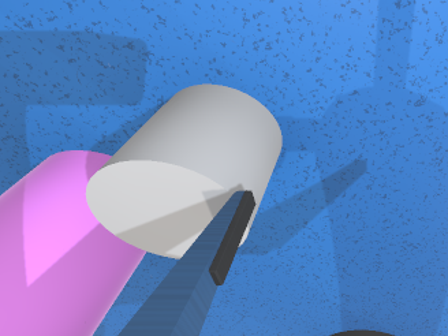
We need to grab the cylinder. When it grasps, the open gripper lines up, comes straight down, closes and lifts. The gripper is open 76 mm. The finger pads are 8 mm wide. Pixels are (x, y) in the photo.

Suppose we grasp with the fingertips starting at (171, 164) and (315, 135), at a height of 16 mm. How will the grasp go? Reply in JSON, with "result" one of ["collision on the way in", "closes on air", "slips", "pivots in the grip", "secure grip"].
{"result": "collision on the way in"}
